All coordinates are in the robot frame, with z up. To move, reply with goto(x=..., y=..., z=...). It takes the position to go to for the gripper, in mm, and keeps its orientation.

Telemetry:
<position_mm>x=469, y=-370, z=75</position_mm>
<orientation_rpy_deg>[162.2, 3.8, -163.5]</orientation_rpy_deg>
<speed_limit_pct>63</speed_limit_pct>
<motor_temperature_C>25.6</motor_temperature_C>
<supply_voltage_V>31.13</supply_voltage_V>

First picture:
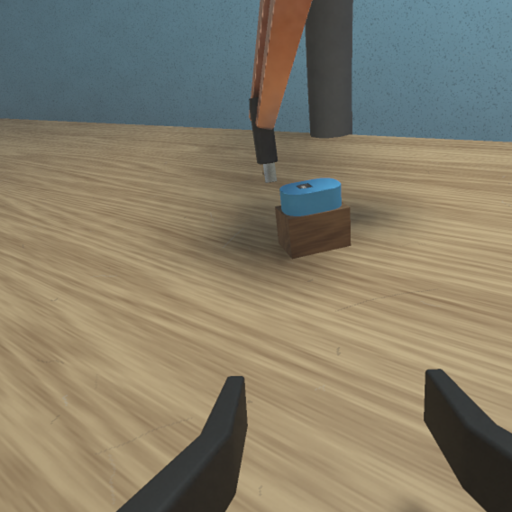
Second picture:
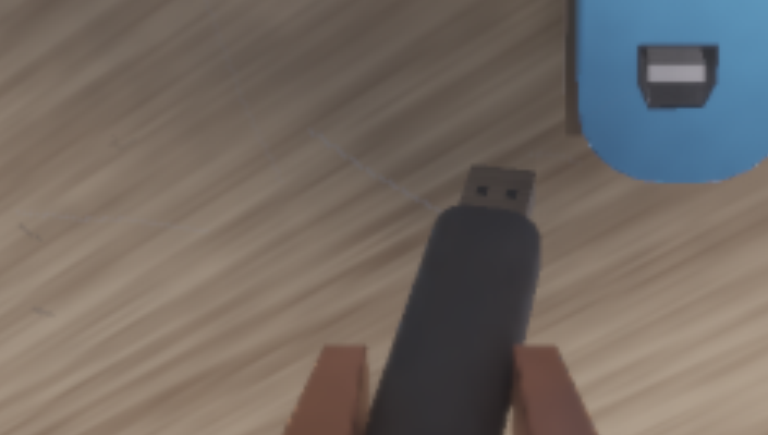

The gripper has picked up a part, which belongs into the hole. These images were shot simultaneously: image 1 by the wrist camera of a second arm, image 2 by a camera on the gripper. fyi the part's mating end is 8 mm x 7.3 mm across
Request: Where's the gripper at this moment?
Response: x=469, y=-370, z=75
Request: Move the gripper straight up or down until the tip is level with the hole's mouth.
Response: goto(x=469, y=-370, z=74)
